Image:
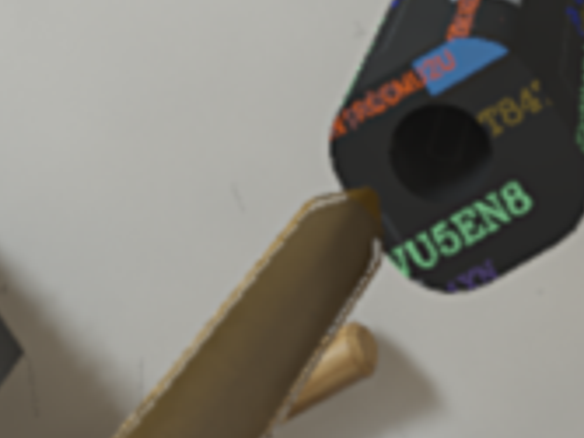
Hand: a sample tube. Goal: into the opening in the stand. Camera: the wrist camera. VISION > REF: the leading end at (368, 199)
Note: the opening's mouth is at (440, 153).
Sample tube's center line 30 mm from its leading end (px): (237, 380)
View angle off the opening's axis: 28 degrees
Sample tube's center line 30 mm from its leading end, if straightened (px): (292, 398)
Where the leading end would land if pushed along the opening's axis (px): (390, 139)
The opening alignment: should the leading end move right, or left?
Right
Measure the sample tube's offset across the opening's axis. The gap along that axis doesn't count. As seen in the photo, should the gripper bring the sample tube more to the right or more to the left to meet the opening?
It should bring it more to the right.
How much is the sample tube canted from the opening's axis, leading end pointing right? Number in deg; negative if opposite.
9
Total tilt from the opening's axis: 9 degrees
